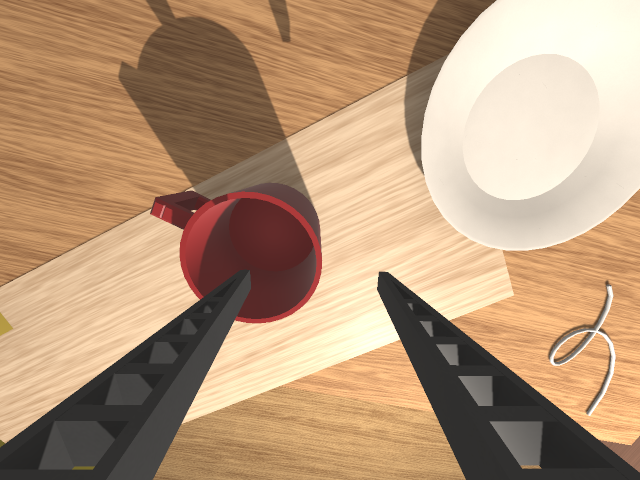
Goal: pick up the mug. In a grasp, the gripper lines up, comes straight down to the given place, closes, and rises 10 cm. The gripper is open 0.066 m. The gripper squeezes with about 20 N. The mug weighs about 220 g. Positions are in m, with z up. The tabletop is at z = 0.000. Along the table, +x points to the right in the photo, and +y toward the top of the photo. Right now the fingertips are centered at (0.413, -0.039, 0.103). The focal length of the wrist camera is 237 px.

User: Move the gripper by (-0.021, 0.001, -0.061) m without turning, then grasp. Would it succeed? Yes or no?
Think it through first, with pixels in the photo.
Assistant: Open fingertips: (244, 241) and (331, 243)
Their height above the table: 0.042 m
Way in: clear.
The fingers overlap it by 0.037 m from their tips.
Width at the pads: 0.003 m
Once gripped, the pads press on it head-on.
Weight: about 220 g
Center of mass: (260, 237), 0.047 m horizontally from the middle of where it's gripped
The pads can hold that.
Answer: Yes
